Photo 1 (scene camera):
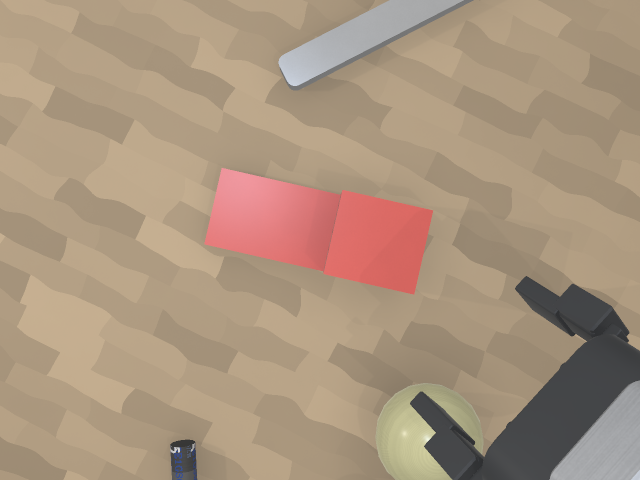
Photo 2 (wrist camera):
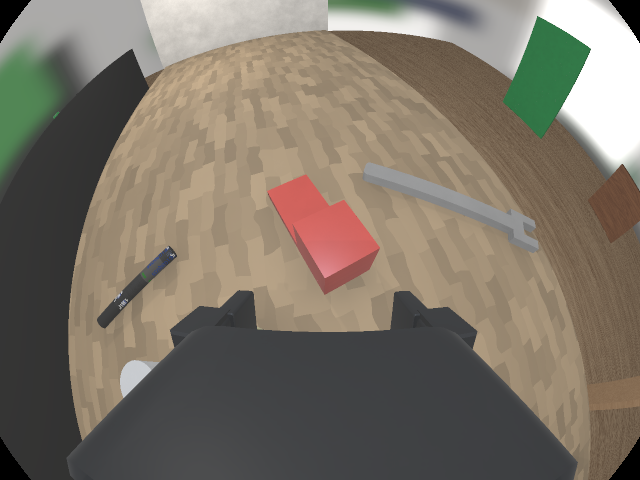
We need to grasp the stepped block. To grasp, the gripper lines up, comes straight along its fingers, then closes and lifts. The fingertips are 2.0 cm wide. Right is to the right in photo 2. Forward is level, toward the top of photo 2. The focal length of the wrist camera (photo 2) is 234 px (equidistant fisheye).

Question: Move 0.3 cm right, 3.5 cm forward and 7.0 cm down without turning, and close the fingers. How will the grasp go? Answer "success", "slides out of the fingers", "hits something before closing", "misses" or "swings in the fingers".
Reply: slides out of the fingers

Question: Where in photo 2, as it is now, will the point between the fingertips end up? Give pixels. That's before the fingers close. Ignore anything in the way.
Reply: (326, 287)

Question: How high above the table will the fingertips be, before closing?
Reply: 2.8 cm
